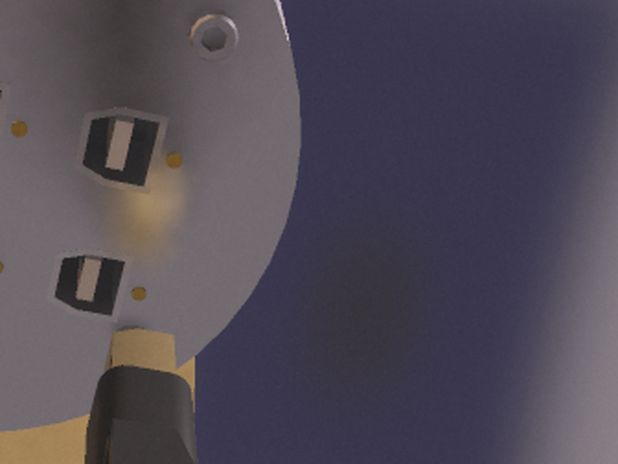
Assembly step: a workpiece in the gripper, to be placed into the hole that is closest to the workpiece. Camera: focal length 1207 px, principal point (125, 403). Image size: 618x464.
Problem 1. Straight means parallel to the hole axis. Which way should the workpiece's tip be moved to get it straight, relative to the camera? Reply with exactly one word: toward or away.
toward
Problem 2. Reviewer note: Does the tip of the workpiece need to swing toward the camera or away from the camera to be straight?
The tip needs to swing 3° toward the camera.
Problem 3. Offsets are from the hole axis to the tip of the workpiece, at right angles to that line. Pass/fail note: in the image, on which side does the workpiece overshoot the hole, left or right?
Right
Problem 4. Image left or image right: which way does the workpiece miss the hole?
Image right
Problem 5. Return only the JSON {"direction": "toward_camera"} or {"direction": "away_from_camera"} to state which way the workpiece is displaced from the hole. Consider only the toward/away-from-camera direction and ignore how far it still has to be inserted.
{"direction": "away_from_camera"}
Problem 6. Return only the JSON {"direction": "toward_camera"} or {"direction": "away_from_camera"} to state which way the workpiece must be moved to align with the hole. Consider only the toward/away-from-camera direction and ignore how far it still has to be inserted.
{"direction": "toward_camera"}
